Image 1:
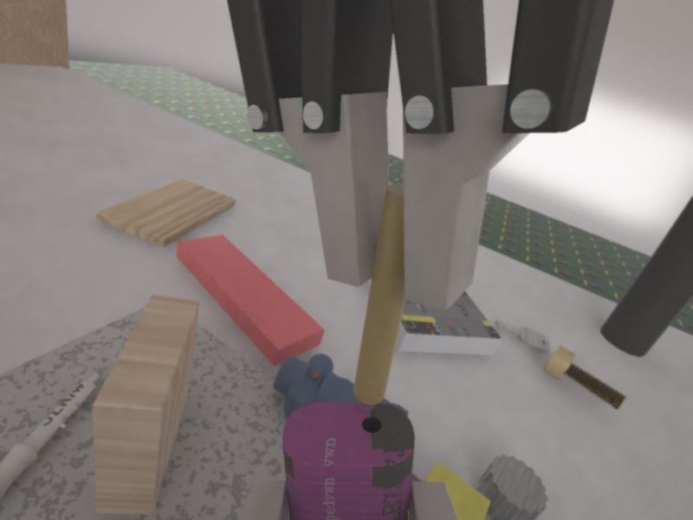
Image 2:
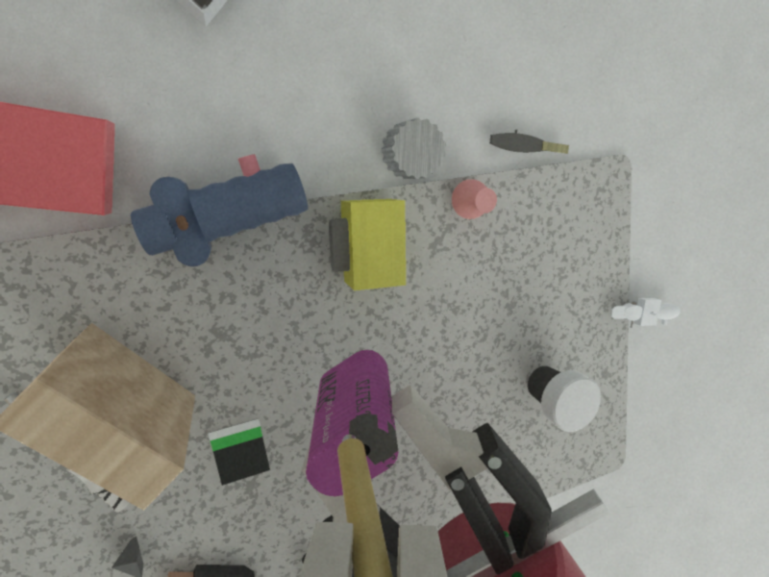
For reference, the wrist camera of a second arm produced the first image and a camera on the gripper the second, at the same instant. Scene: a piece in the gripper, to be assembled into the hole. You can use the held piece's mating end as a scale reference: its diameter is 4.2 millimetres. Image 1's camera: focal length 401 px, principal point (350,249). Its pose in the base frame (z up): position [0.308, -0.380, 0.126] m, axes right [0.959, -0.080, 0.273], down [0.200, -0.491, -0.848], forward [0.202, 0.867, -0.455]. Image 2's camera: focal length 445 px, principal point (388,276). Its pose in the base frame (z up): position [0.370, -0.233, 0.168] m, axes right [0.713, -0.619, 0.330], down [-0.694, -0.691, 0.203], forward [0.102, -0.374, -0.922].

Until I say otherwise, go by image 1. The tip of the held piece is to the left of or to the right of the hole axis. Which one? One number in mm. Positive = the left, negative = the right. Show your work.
Tip at (366,404), hole at (371,424)
Gap along the axis ≈ 0.4 mm
Pushed straight in, it lands at (366,405)
Its miss has a component of 5.4 px to the left
Scale that way ≈ 4.06 px/mm
Offset = 5.4 / 4.06 = 1.3 mm
=> 1.3
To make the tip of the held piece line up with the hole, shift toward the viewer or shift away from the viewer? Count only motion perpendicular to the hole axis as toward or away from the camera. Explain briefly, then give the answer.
Image 1: tip at (366,404), hole at (371,424)
Image 2: tip at (349,439), hole at (362,450)
Let g be the gap along the axis, d the offset away from image 1's camera, and s the offset to the right in image 1
s ≈ -1.3 mm
In image 1 it looks 4.6 mm out along the axis: 0.68 g + 0.73 d + 0.01 s = 4.6
In image 2 it looks -3.2 mm out along the axis: 0.63 g - 0.66 d - 0.4 s = -3.2
Solving: g = 0.4 mm, d = 6.0 mm
=> toward
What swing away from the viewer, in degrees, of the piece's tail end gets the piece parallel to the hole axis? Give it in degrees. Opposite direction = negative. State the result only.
4
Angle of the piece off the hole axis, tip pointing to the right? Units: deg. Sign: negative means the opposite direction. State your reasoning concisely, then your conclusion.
Tip at (366,404)
50 mm back along its center line: (400,225)
If it were straight, that would be at (371,217)
The difference has a component of 29.4 px to the right
At about 5.02 px/mm, that's 29.4 / 5.02 = 5.9 mm
Its tail end leans asin(5.9 / 50) = 7° that way, so its tip points to the left
=> -7
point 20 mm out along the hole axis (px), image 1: (373,357)
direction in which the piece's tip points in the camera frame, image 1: [-0.11, 0.88, 0.46]
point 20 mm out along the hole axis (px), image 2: (363,500)
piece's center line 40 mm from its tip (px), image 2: (369,553)
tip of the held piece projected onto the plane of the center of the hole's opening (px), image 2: (349,439)
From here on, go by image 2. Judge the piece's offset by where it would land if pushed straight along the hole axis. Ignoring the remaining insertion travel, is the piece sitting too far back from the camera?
No.
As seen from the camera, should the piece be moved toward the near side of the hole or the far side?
far
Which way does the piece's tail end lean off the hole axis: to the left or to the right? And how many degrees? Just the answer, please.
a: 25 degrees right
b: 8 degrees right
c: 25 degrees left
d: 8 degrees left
b
